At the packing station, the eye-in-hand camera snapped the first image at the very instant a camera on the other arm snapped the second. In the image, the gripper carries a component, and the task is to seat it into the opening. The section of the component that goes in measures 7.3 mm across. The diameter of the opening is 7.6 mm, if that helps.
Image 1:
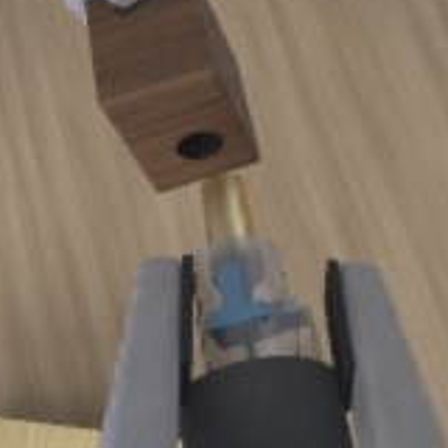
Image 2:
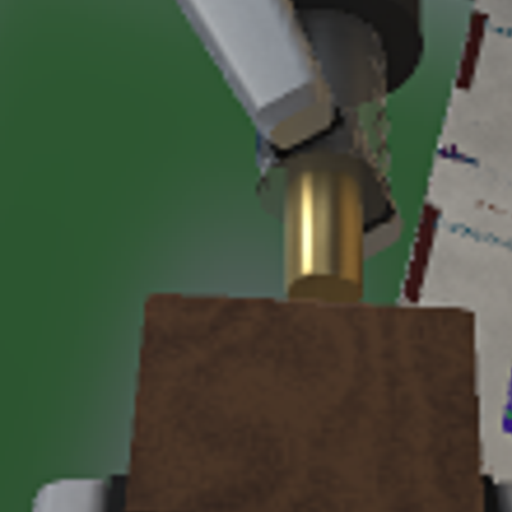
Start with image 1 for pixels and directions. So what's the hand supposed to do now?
Tilt the component's rear end 2° to the right, pivoting on its leading end. Move the component 2.1 mm to the left and 2.1 mm further from the camera. Then slide it straight in.
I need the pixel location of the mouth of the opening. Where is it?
(199, 145)
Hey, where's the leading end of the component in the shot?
(223, 187)
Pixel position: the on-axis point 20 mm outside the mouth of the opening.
(224, 267)
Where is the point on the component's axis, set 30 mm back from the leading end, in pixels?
(258, 394)
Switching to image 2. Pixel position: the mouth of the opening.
(343, 365)
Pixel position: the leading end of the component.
(324, 294)
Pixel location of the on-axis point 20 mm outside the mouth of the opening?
(344, 184)
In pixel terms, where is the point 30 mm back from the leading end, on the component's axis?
(322, 45)
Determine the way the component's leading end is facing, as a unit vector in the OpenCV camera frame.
[-0.05, 0.68, -0.73]
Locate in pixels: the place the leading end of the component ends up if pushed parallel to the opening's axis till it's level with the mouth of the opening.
(323, 379)
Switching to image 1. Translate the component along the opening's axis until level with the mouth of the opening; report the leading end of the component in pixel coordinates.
(211, 135)
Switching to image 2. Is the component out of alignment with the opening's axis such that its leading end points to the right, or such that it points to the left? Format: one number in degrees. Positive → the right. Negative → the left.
+1
